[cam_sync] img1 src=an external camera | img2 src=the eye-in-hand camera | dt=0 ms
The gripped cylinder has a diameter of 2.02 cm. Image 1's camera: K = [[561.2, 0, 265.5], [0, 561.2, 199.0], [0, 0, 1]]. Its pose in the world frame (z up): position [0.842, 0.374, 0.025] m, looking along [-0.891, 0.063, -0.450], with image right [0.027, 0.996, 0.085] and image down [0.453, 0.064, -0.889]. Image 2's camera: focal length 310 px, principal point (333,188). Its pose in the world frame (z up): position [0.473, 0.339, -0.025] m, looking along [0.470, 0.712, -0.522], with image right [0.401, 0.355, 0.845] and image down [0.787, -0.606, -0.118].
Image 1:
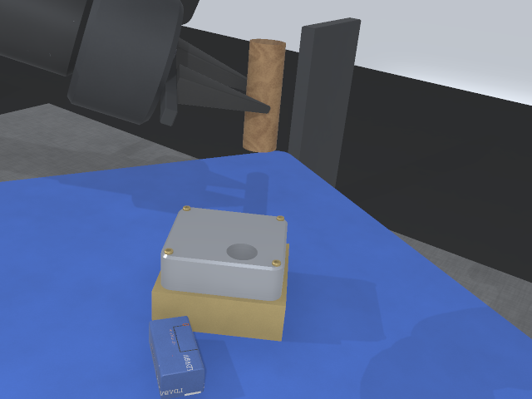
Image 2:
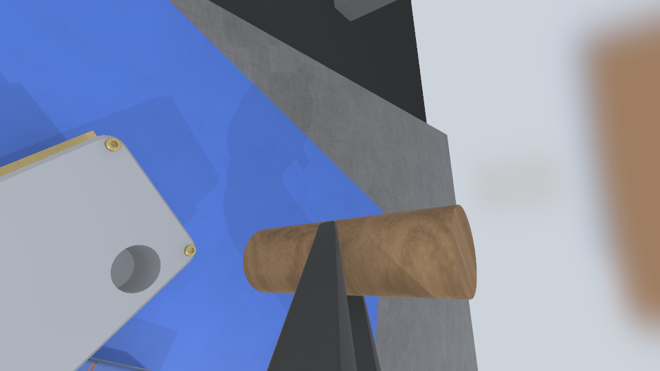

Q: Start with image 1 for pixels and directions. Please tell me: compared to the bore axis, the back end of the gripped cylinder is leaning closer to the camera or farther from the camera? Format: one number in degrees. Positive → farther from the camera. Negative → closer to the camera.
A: 3

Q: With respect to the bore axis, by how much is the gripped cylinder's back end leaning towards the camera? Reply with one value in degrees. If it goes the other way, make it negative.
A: -3

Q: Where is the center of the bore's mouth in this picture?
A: (242,251)

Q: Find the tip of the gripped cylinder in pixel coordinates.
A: (259,146)

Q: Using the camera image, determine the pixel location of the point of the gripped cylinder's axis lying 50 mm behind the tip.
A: (266,62)

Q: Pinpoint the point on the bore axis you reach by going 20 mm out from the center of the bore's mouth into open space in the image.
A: (244,225)

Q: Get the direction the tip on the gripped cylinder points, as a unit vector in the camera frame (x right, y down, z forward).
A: [-0.08, 0.91, 0.40]

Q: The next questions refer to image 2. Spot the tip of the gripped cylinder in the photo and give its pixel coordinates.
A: (267,259)

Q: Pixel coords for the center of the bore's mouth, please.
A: (137,268)

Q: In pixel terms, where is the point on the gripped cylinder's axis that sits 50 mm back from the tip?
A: (416,252)

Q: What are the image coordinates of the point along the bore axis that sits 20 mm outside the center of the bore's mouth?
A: (162,269)

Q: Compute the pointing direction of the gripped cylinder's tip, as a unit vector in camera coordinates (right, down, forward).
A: [-0.82, 0.16, 0.55]

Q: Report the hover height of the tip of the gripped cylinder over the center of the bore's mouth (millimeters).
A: 74 mm

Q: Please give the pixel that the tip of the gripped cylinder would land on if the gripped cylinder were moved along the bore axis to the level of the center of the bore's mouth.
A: (147,259)

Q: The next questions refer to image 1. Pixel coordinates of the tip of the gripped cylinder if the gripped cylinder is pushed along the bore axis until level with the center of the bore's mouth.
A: (250,252)

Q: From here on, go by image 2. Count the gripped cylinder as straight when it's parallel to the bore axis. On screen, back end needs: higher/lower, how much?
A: Lower, 2°
